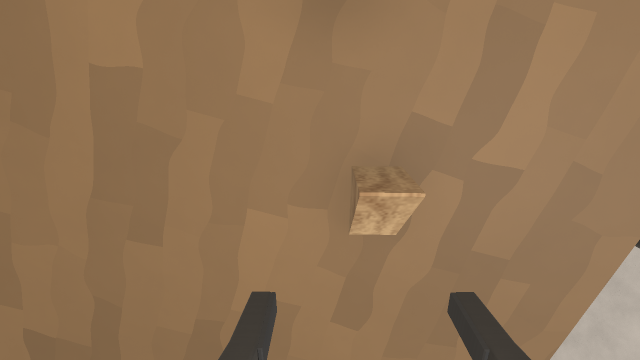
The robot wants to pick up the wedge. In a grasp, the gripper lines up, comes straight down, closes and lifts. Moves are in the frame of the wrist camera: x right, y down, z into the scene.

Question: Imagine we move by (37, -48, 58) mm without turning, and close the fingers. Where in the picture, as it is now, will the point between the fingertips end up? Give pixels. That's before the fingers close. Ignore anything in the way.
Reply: (404, 193)

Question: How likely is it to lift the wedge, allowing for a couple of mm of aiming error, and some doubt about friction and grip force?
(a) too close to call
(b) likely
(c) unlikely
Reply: b

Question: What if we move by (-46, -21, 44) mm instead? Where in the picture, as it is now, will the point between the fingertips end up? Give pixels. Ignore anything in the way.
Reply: (277, 236)

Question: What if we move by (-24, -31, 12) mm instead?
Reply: (311, 229)
